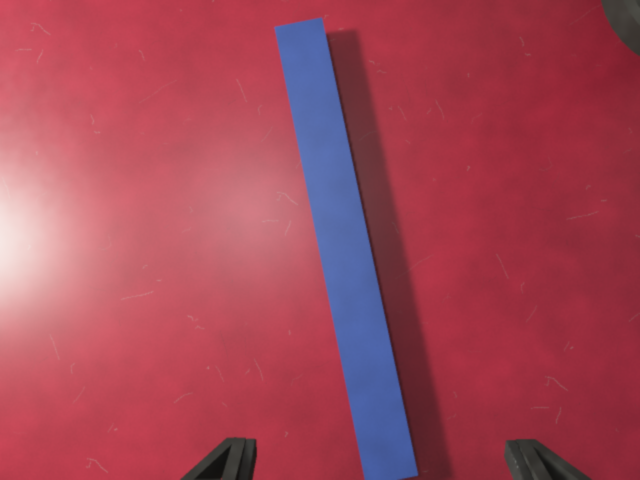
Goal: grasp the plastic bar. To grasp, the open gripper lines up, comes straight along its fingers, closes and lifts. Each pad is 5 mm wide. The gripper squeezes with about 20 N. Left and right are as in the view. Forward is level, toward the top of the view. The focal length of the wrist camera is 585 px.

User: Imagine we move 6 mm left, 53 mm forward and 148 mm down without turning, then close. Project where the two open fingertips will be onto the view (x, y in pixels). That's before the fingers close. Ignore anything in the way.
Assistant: (286, 257) and (397, 256)

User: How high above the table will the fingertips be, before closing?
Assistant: 5 mm

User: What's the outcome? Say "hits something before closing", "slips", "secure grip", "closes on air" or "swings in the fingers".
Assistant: secure grip
